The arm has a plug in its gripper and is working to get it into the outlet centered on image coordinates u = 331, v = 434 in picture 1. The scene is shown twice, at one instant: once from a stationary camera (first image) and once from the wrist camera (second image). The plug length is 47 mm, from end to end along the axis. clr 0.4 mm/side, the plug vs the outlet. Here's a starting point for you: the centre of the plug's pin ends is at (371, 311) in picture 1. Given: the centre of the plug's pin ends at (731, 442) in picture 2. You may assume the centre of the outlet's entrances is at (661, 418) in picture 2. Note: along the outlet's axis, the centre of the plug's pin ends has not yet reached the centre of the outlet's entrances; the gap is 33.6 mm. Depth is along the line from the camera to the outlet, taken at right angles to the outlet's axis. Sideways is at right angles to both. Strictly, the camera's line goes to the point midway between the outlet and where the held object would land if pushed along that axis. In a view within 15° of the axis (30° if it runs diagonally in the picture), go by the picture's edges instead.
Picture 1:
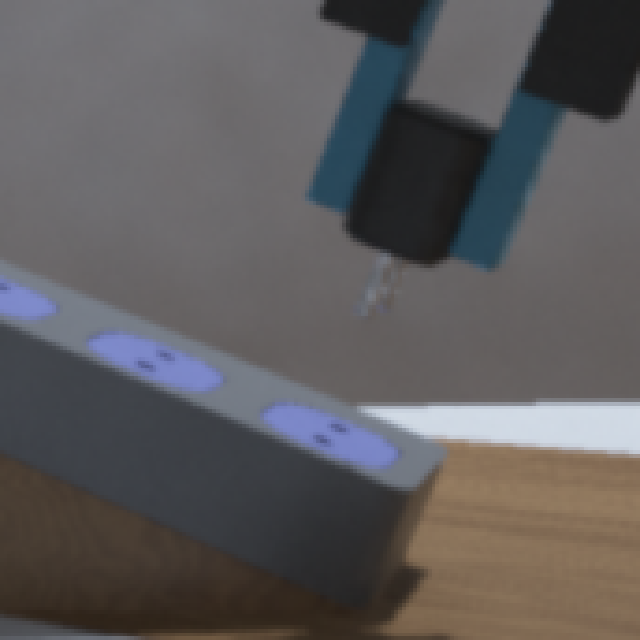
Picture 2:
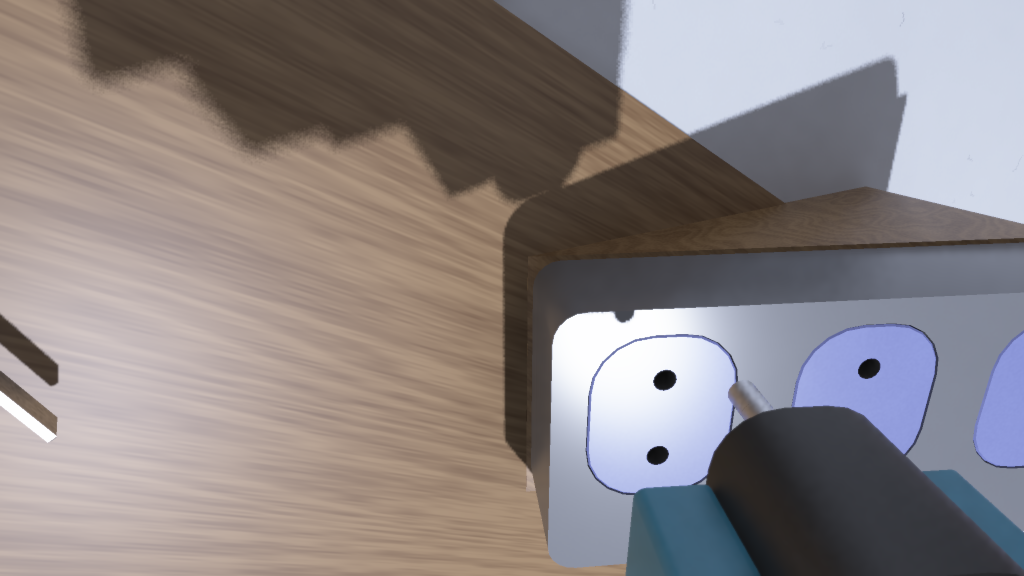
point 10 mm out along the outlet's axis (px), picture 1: (346, 395)
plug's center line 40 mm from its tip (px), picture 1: (437, 146)
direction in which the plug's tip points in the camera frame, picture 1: [-0.31, 0.92, 0.23]
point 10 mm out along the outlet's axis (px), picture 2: (676, 446)
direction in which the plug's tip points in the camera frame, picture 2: [-0.10, -0.38, 0.92]
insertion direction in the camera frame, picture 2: [-0.10, -0.38, 0.92]
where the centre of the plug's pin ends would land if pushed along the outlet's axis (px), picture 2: (666, 345)
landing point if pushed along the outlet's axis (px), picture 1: (317, 446)

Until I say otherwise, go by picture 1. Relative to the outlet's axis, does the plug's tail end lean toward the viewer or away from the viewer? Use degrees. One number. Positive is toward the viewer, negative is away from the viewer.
0

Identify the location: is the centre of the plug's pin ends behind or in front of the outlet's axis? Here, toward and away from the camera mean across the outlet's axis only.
in front

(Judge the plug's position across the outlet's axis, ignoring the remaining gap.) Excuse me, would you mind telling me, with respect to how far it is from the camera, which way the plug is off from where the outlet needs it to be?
Too near the camera

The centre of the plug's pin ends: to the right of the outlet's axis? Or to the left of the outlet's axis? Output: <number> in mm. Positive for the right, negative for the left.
-2

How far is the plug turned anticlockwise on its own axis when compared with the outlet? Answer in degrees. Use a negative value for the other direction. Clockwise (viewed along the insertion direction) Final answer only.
-1

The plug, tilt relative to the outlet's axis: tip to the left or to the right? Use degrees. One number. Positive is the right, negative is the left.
0

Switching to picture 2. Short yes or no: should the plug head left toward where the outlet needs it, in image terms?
Yes

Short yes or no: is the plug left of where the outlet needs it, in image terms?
No
